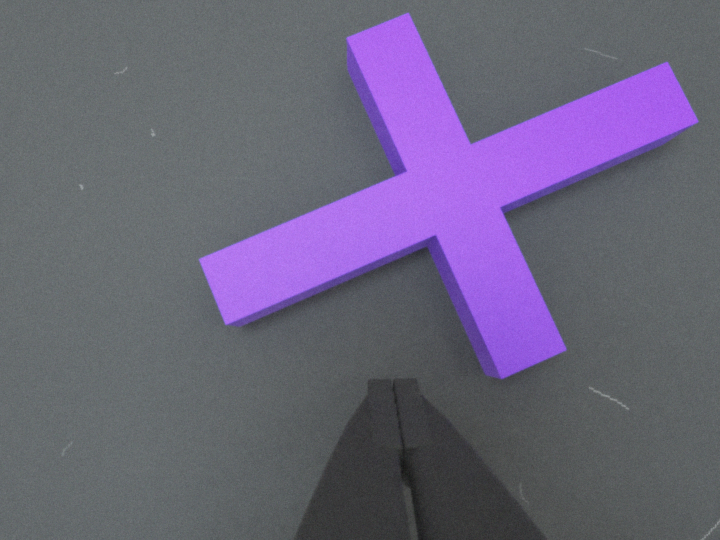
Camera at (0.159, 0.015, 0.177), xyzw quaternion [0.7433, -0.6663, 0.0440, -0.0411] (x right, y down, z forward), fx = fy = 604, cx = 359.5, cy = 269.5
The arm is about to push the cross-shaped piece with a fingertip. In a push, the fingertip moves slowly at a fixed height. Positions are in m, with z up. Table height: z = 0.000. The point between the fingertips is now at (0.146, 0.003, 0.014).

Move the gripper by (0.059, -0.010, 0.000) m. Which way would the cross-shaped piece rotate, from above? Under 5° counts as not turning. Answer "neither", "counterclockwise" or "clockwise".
neither

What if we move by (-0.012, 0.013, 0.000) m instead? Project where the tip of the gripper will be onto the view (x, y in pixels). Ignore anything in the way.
(336, 435)
